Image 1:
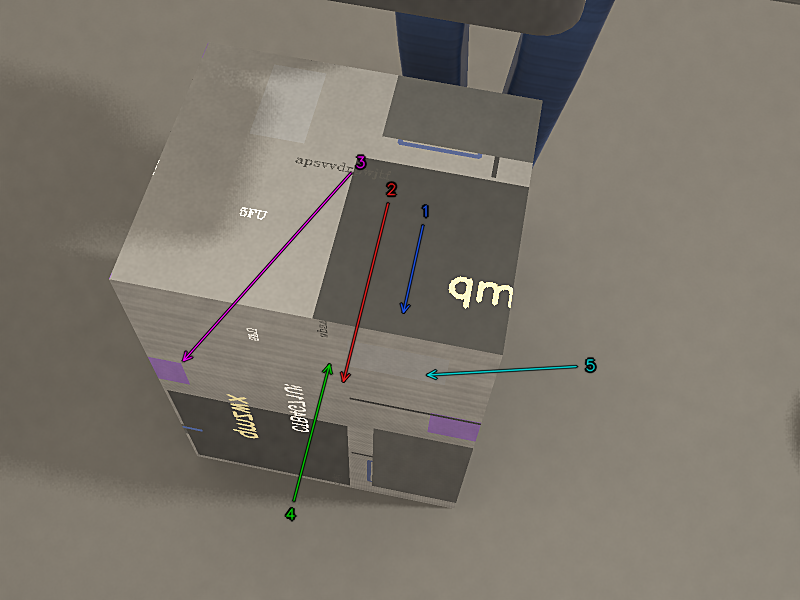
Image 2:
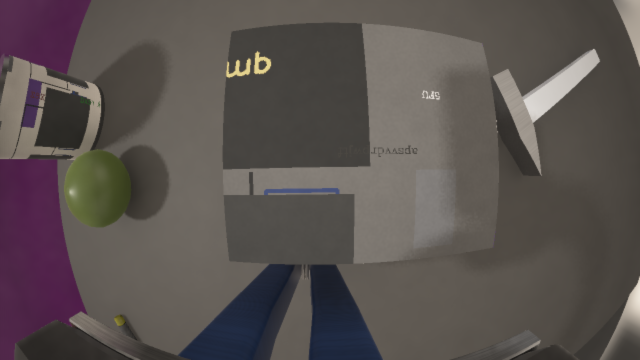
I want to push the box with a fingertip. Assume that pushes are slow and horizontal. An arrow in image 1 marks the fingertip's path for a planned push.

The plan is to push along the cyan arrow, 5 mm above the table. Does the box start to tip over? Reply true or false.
false
